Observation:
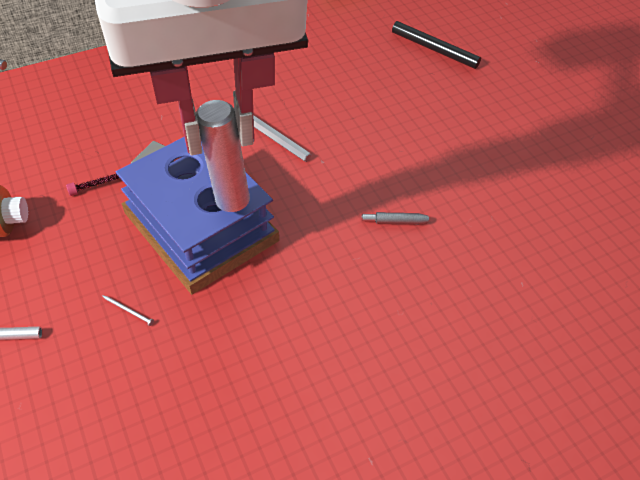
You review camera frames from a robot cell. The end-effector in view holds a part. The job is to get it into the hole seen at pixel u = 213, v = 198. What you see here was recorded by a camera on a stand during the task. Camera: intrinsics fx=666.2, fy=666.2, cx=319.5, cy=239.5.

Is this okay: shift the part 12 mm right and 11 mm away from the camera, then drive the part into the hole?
Not yet. That move goes the wrong way. Tilt the part's top 3 deg right, pivoting on its tip. Shift the part 12 mm left and 11 mm away from the camera. Then guide it straight in.
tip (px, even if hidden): (233, 200)
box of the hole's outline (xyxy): [196, 185, 230, 211]
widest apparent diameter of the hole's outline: 34 px
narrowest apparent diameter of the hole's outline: 25 px
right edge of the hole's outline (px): (230, 196)
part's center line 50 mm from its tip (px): (221, 146)
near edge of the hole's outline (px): (215, 210)
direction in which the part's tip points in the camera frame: [0.03, 0.60, 0.80]
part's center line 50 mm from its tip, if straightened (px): (226, 146)
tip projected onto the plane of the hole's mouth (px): (233, 207)
